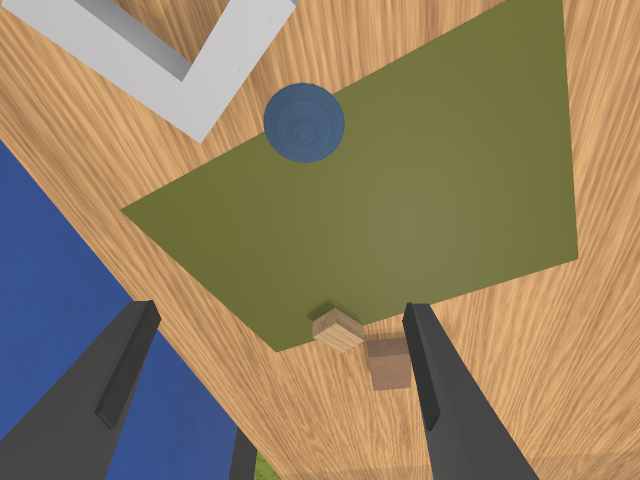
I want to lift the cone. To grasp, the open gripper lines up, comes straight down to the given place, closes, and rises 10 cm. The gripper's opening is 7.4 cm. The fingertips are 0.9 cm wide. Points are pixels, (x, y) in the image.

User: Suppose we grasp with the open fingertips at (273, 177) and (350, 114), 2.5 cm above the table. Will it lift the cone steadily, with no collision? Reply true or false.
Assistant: false
